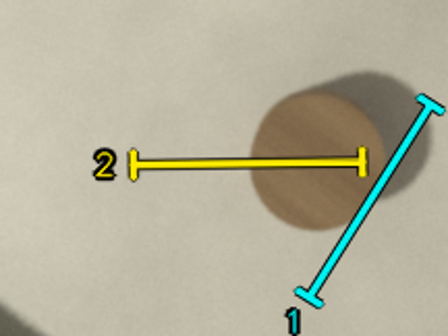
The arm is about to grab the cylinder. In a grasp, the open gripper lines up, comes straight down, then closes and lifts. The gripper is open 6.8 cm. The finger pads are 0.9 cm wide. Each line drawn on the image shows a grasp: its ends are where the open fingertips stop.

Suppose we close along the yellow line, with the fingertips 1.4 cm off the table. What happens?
A finger hits the cylinder on the way in.
